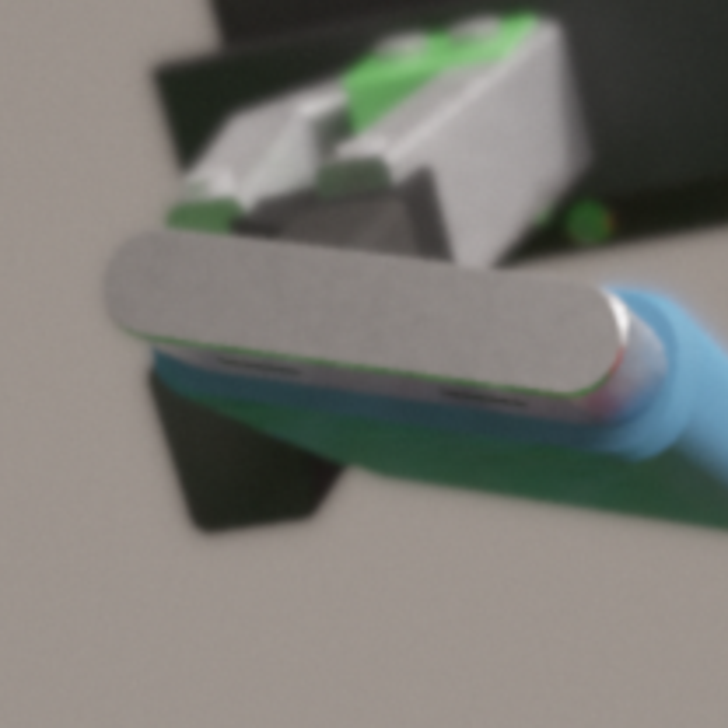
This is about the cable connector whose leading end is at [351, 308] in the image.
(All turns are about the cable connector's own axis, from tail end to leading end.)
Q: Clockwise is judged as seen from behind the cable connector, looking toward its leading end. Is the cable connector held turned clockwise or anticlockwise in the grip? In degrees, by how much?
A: Anticlockwise, 16 degrees
